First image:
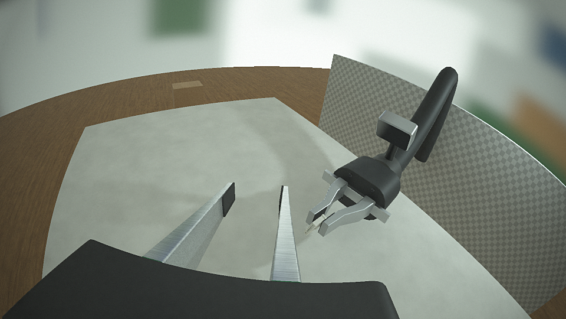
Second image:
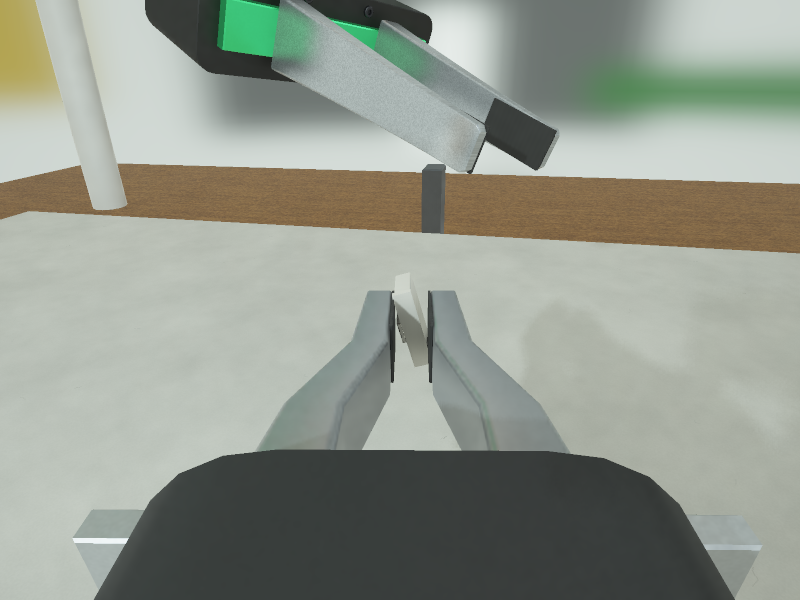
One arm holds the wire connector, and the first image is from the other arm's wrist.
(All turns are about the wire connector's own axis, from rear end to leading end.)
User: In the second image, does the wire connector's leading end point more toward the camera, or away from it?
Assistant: away

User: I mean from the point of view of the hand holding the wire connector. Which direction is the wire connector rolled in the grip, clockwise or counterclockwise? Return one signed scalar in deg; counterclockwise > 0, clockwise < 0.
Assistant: 15
